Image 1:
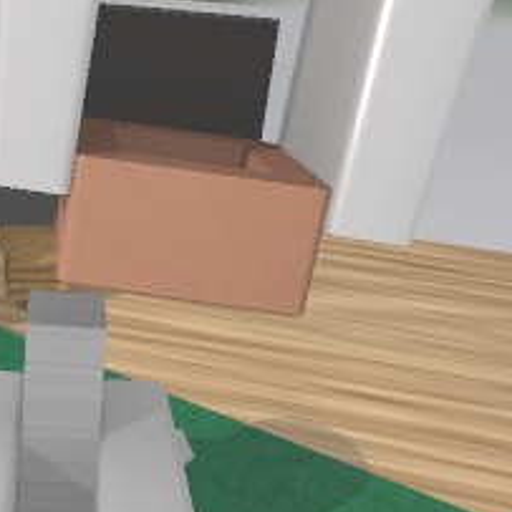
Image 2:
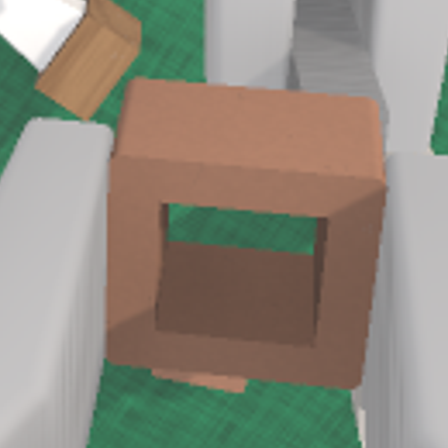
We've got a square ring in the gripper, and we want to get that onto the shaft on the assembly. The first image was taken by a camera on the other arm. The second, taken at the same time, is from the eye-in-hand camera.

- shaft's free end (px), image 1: (66, 308)
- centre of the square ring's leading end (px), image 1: (165, 262)
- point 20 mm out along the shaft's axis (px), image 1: (77, 115)
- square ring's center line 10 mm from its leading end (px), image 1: (183, 166)
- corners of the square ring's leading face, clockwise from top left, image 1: (56, 218), (254, 246), (305, 320), (55, 283)
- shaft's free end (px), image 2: (344, 148)
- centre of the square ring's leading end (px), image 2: (244, 188)
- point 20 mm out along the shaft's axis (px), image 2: (380, 277)
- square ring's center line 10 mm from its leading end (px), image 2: (239, 261)
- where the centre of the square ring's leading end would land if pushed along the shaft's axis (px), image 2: (241, 160)
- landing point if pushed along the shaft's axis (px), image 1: (161, 306)
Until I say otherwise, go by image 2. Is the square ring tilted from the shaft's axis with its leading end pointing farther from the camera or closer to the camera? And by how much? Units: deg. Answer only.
closer, 4°
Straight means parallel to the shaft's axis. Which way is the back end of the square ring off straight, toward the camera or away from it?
Away from the camera, by 4°.
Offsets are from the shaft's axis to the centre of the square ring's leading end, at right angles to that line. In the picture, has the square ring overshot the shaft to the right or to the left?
It has overshot to the left.
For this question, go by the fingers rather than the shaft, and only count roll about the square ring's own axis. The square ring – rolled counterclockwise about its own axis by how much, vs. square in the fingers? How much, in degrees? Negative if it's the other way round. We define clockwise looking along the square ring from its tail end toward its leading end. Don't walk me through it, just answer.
0
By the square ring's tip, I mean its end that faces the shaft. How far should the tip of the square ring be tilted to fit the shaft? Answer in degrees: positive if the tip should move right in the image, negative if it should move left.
-7°
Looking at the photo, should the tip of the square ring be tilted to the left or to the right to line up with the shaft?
To the left.
